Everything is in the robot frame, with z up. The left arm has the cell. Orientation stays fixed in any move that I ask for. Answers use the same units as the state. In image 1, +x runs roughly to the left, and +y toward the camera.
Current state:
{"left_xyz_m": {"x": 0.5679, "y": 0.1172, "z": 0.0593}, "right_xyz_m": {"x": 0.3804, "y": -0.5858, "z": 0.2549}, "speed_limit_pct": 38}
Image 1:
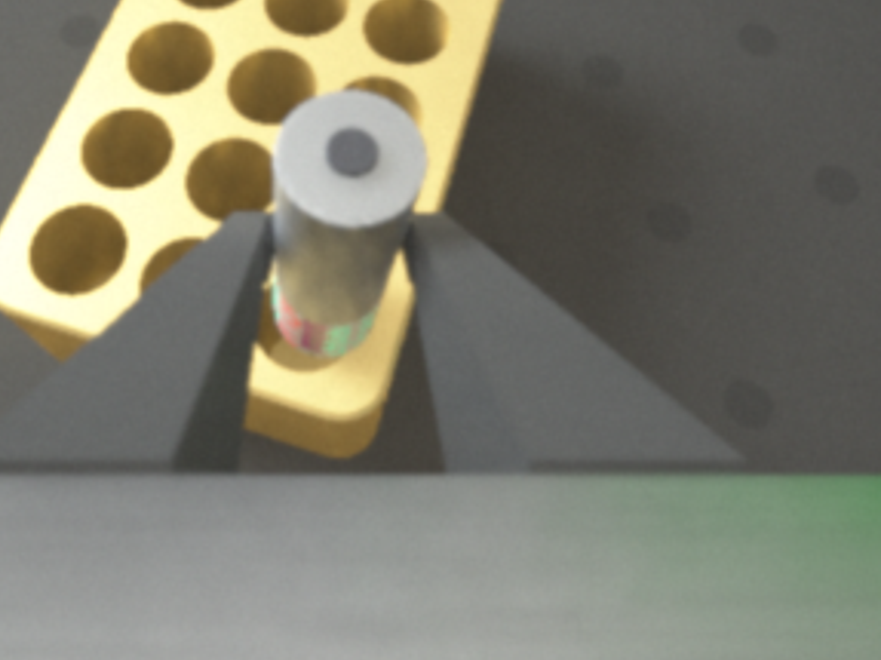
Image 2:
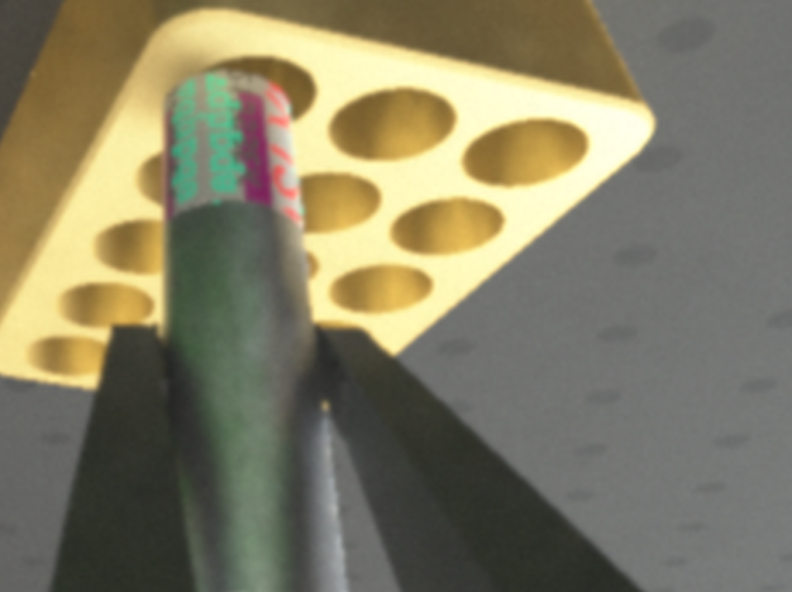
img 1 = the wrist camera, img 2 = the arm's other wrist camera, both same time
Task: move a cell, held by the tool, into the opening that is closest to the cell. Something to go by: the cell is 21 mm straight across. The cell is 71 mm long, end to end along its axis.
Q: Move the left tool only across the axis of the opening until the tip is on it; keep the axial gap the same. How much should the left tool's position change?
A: {"x": 0.0041, "y": 0.0029, "z": 0.0000}
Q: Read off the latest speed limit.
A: 38%
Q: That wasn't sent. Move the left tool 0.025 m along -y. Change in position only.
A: {"x": 0.0000, "y": -0.0250, "z": 0.0000}
